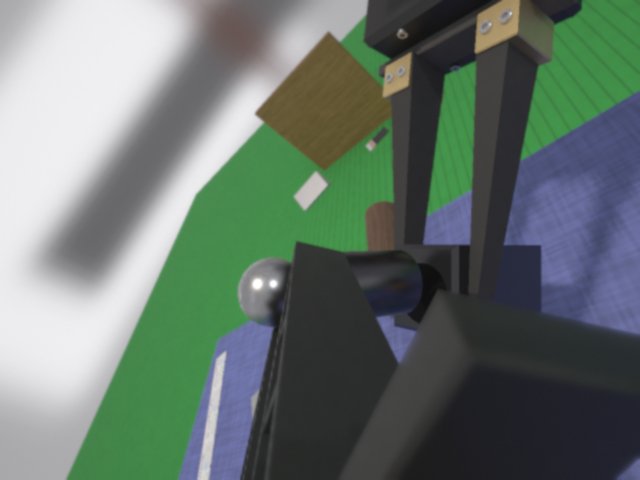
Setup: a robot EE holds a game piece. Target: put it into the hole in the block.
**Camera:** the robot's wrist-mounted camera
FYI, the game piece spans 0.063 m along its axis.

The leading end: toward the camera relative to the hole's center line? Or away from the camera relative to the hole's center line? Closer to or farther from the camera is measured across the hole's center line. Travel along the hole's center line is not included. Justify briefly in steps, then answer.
Leading end at (400, 281), hole at (422, 293)
Gap along the axis ≈ 12.3 mm
Pushed straight in, it lands at (422, 280)
Its miss has a component of 1.8 px toward the camera
Scale that way ≈ 1.94 px/mm
Offset = 1.8 / 1.94 = 0.9 mm
=> Toward

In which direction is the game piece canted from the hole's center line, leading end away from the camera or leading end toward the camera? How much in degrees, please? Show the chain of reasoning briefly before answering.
Leading end at (400, 281)
50 mm back along its center line: (279, 291)
If it were straight, that would be at (283, 289)
The difference has a component of 4.8 px away from the camera
At about 1.53 px/mm, that's 4.8 / 1.53 = 3.1 mm
Its rear end leans asin(3.1 / 50) = 4° that way, so its leading end points toward the camera
=> 4 deg toward

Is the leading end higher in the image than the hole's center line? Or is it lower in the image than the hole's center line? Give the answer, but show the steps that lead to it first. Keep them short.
Leading end at (400, 281), hole at (422, 293)
Gap along the axis ≈ 12.3 mm
Pushed straight in, it lands at (422, 280)
Its miss has a component of 13.6 px up in the image
Scale that way ≈ 2.55 px/mm
Offset = 13.6 / 2.55 = 5.3 mm
=> Higher
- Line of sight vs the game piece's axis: 48 deg
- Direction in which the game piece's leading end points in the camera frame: [0.86, -0.01, 0.51]
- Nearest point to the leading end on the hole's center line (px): (399, 295)
